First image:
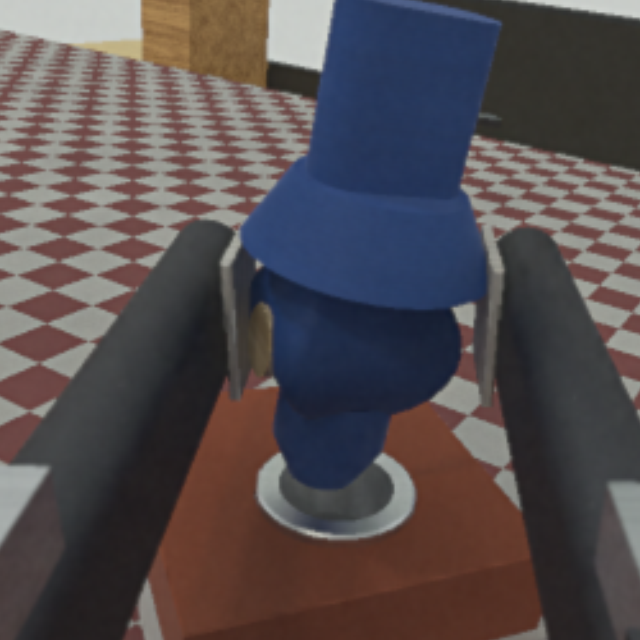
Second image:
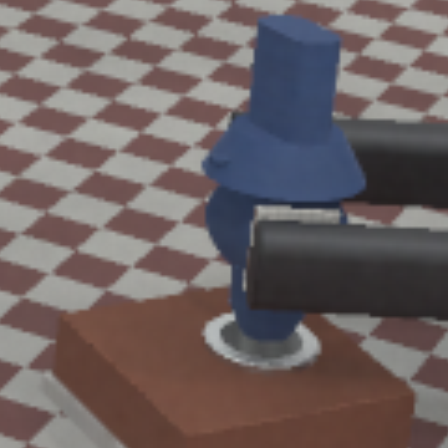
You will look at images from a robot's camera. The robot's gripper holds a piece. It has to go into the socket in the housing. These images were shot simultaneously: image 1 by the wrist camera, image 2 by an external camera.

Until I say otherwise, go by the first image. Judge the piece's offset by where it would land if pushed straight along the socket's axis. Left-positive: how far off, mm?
2.5 mm
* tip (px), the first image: (321, 468)
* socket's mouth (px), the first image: (336, 484)
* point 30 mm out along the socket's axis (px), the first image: (354, 301)
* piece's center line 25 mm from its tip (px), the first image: (353, 318)
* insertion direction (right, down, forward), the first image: [-0.10, 0.89, 0.43]
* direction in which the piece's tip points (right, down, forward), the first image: [-0.21, 0.88, 0.43]
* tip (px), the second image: (265, 332)
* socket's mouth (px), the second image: (261, 337)
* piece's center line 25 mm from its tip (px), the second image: (278, 219)
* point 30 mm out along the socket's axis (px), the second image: (279, 208)
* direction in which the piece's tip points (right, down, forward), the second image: [-0.06, 0.95, 0.30]
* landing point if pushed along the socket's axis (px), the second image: (263, 343)
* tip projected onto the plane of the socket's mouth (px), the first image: (320, 483)
